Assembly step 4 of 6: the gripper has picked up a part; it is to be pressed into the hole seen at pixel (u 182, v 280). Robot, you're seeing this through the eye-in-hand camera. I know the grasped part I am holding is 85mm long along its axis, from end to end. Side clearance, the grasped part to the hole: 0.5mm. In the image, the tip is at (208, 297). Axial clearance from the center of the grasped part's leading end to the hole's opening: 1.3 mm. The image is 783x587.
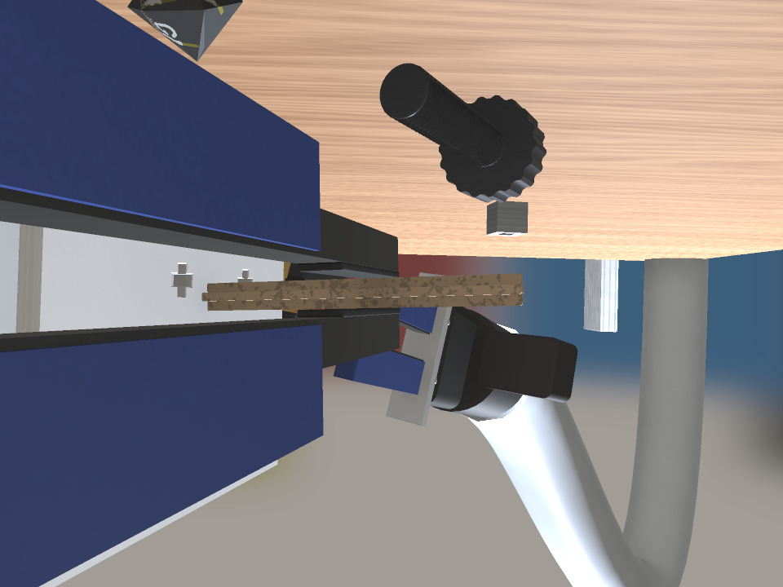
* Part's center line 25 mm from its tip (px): (290, 295)
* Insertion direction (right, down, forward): [-0.95, -0.02, 0.30]
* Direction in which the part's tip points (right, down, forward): [-0.95, 0.03, 0.30]
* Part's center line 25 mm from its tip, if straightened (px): (290, 299)
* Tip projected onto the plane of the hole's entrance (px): (204, 297)
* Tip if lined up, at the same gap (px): (186, 280)

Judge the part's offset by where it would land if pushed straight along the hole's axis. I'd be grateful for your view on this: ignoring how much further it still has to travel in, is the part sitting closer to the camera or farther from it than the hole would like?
farther

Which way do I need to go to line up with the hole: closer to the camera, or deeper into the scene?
Closer to the camera.

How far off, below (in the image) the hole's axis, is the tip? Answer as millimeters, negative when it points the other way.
4.4

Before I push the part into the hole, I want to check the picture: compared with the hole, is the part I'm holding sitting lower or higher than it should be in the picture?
lower

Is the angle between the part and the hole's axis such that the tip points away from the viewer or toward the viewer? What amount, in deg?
0 degrees

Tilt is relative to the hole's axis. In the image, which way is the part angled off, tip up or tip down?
Tip down

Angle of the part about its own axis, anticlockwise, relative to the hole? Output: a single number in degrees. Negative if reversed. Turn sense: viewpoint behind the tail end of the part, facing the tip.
0
